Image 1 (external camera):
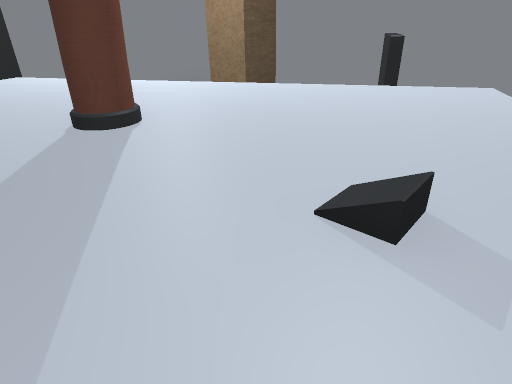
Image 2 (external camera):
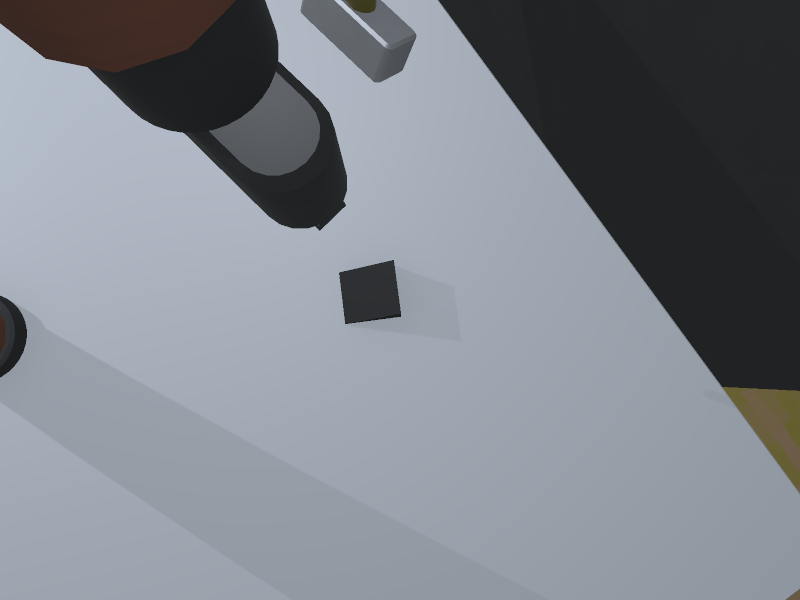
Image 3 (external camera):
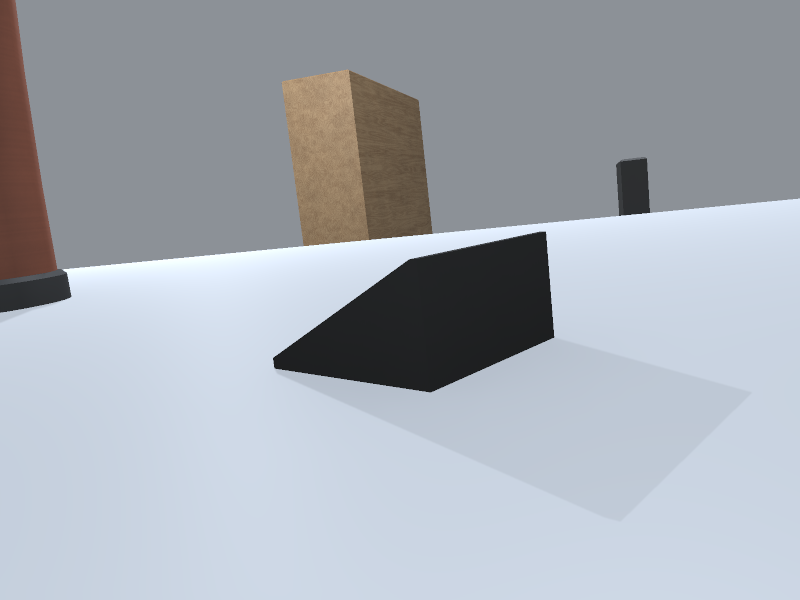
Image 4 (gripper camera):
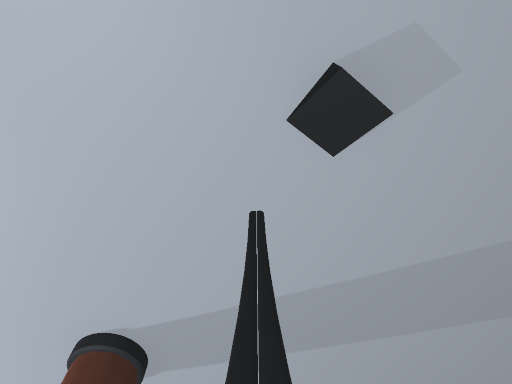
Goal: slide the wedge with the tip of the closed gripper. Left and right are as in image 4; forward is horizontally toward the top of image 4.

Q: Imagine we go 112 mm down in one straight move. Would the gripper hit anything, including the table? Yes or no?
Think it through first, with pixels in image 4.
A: Path of the gripper's tip: (256, 215) to (255, 133)
Height above the table: 154 mm to 42 mm
Nothing is in the way.
Answer: No
